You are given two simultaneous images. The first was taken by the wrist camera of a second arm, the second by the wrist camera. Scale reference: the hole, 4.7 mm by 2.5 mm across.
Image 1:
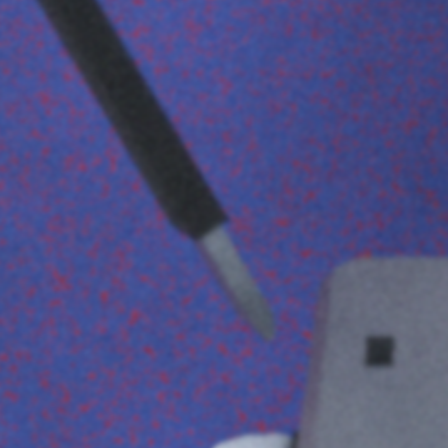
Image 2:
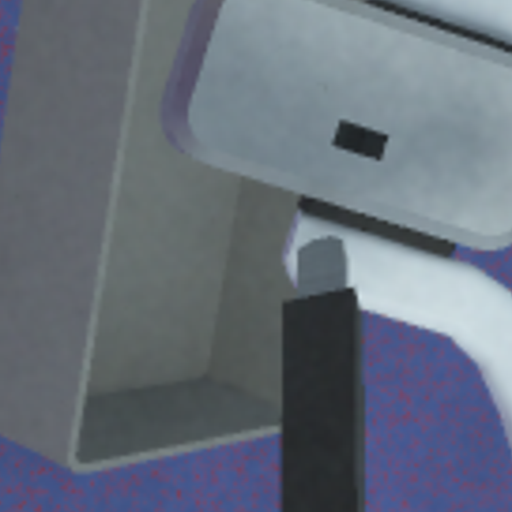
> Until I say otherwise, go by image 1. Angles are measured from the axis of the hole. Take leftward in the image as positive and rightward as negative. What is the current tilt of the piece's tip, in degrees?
-25°
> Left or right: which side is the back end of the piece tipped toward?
Left
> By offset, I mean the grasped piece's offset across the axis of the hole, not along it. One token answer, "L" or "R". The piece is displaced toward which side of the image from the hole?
L
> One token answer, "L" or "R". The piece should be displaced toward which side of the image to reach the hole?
R
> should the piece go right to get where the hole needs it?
yes
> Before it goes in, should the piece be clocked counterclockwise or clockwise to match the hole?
clockwise
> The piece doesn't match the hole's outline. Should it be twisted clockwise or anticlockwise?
clockwise
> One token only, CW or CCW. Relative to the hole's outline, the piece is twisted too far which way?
CCW
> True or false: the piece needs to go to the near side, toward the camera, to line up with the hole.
True
